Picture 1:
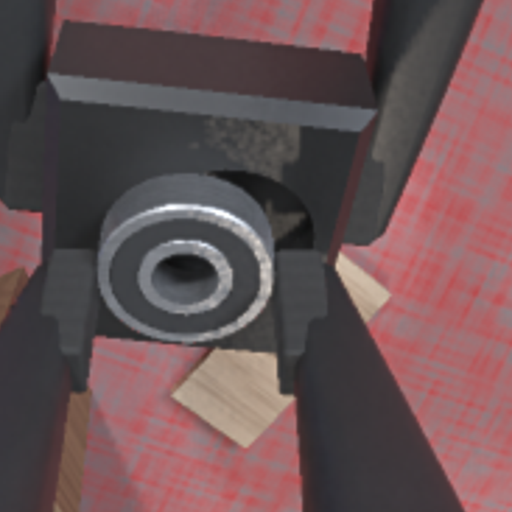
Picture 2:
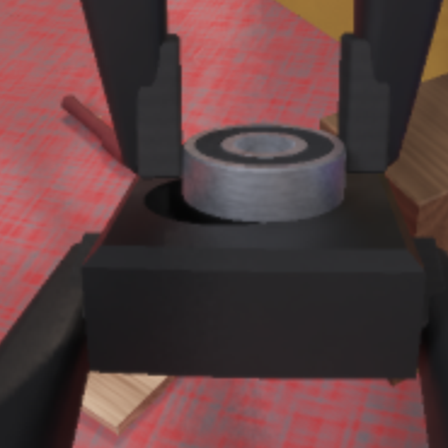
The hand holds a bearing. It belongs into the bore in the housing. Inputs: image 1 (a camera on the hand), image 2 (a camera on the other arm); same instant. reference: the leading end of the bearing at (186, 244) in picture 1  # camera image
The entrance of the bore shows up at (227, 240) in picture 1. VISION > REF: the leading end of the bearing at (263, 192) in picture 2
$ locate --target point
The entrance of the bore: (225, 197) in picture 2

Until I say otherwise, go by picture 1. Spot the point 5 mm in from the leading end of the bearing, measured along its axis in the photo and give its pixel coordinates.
(185, 269)
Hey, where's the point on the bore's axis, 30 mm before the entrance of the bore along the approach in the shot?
(230, 426)
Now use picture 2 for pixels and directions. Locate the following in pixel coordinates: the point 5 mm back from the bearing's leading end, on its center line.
(264, 156)
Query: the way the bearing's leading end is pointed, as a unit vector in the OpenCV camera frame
[0.00, 0.95, 0.30]
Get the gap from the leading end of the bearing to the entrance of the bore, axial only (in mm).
0.6
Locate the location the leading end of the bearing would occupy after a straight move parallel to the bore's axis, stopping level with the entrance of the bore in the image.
(263, 196)
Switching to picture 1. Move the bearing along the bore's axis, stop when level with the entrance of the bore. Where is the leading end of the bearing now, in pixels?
(186, 241)
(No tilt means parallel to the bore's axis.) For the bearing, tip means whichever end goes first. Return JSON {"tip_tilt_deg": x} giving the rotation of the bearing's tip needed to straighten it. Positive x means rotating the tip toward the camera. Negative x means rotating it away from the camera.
{"tip_tilt_deg": 2}
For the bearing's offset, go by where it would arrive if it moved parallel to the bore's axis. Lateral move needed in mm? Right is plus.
5.2 mm
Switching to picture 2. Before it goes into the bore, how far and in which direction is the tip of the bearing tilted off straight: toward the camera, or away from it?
2° away from the camera
